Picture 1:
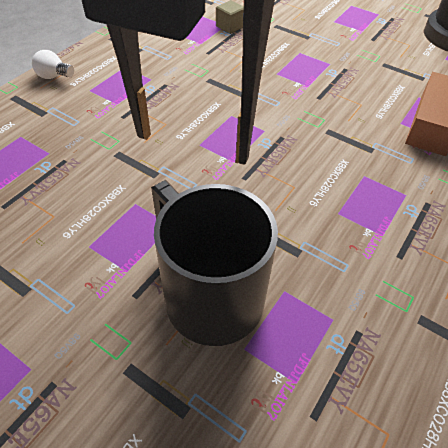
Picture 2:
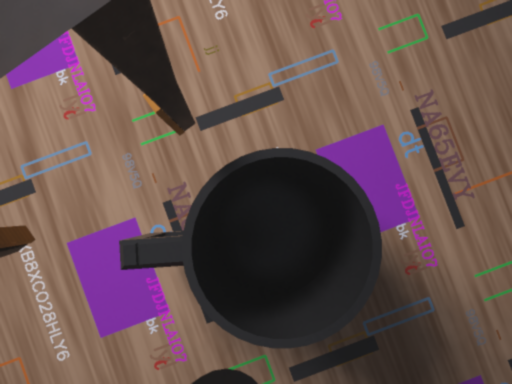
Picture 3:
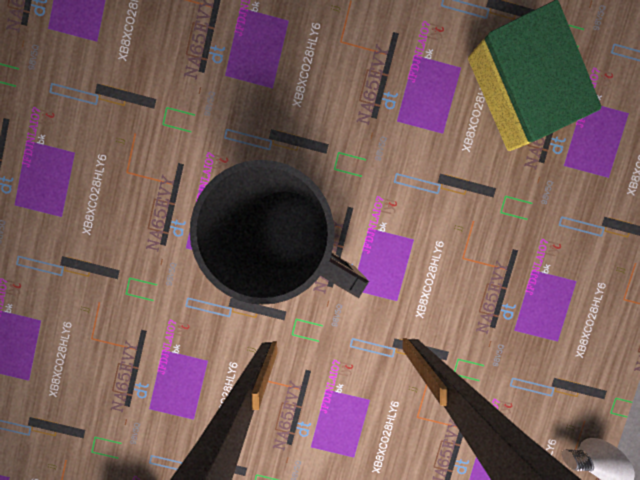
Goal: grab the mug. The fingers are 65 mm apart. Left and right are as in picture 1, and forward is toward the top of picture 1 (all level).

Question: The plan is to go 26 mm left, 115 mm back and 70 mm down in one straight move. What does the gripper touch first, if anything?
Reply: The mug
